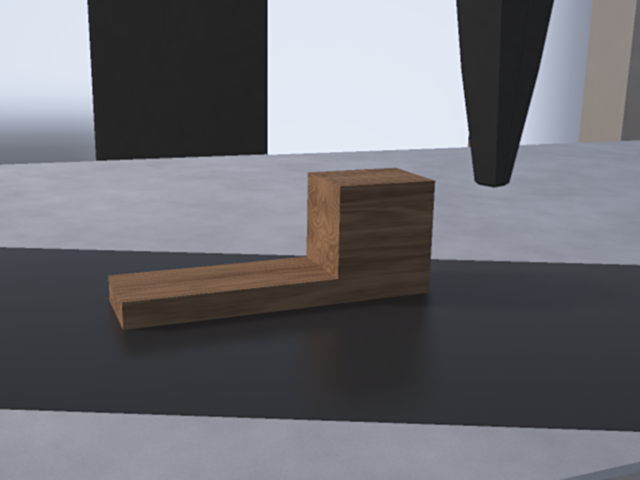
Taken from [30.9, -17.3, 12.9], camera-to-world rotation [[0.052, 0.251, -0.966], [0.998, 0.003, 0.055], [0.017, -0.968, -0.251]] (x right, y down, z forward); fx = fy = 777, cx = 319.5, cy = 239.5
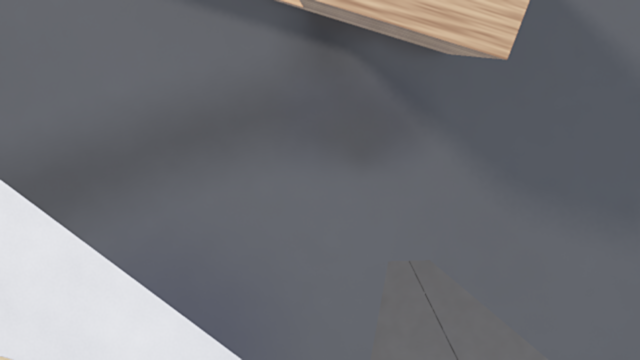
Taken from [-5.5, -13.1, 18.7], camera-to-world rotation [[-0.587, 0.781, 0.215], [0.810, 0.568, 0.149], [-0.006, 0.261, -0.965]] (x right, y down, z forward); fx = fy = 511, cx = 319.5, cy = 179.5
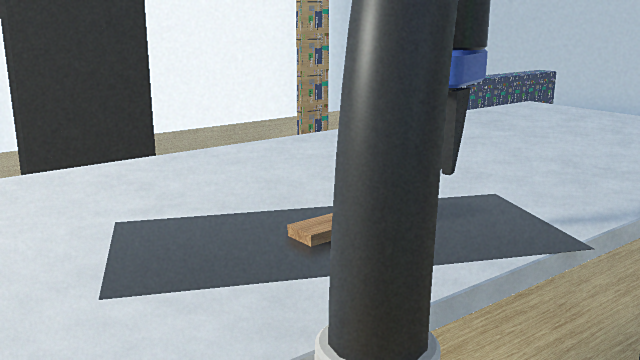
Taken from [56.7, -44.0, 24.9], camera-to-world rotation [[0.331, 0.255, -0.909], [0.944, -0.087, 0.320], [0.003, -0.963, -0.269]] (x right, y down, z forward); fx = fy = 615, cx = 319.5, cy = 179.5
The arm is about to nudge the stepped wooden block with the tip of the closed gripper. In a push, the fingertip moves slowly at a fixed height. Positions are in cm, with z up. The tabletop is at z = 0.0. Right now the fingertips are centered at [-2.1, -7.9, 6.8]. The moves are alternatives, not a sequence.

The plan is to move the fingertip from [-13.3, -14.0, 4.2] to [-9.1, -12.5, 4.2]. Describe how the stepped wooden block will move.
It slides, and turns clockwise by about 15° (seen from above).

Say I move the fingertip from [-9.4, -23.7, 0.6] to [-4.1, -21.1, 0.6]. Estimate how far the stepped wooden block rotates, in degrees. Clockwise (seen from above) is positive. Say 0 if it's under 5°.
-24

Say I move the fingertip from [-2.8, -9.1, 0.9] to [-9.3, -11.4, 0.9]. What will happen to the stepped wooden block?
It slides, and turns counterclockwise by about 20° (seen from above).

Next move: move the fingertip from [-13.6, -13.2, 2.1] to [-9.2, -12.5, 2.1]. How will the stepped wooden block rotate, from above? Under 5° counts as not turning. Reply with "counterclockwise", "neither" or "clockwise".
clockwise

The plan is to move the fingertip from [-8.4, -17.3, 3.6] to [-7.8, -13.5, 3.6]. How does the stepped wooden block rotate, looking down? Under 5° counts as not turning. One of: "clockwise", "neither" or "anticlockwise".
neither

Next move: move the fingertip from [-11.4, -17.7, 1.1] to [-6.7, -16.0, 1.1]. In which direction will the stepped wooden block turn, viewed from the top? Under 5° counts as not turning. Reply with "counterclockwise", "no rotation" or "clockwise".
counterclockwise
